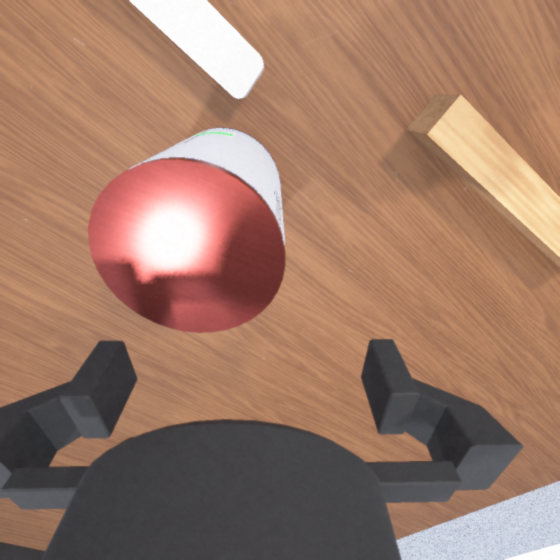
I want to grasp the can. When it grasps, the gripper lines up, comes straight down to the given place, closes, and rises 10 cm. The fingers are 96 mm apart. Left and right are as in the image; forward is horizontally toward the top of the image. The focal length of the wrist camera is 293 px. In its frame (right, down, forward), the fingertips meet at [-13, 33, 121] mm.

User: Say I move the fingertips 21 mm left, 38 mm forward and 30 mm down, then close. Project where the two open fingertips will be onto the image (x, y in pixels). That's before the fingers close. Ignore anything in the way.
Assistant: [86, 244] and [311, 244]

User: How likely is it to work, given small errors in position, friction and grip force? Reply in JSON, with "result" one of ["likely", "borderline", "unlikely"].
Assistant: {"result": "likely"}
